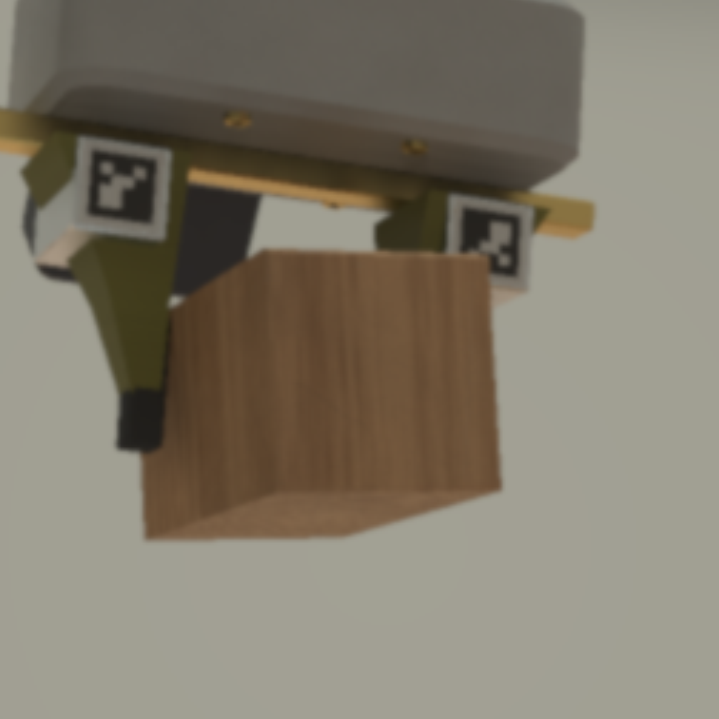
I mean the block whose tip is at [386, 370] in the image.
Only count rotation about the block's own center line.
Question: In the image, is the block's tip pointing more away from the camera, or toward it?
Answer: Toward
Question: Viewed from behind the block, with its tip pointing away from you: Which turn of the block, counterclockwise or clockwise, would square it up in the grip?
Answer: Counterclockwise
